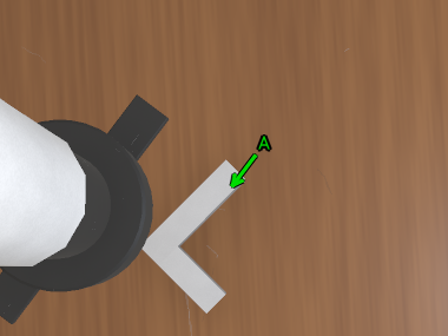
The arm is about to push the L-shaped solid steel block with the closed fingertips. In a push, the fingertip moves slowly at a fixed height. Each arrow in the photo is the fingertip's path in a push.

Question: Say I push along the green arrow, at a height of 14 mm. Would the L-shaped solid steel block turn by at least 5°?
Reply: No
